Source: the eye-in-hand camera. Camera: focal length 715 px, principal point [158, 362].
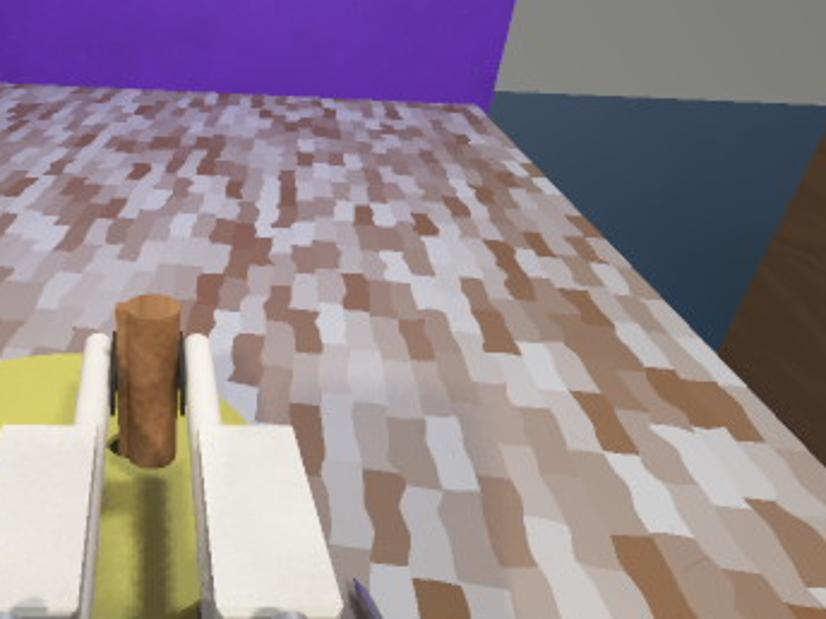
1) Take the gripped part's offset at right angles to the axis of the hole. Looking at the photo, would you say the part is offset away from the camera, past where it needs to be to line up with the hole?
No
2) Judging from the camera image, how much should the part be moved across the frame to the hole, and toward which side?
5.3 mm toward the left
